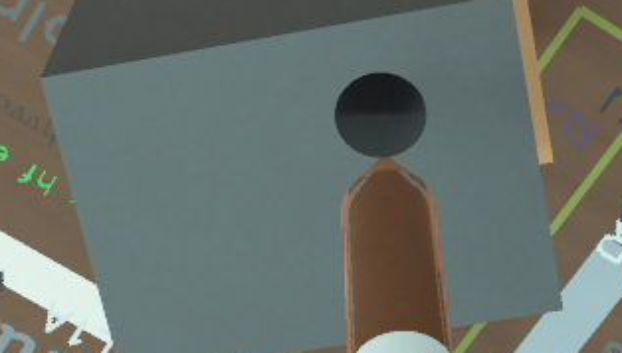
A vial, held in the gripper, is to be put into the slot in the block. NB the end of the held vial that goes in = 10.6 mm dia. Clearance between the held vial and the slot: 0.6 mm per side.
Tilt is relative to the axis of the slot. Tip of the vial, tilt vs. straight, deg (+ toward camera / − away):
6.9°
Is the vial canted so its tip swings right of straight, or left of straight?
Left
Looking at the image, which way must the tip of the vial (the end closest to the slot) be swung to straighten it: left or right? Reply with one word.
right
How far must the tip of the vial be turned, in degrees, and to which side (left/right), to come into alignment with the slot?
2.6 degrees, right
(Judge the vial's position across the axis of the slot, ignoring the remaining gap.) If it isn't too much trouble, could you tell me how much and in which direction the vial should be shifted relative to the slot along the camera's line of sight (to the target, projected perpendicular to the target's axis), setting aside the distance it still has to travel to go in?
2 mm away from the camera
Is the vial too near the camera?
Yes
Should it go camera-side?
No.
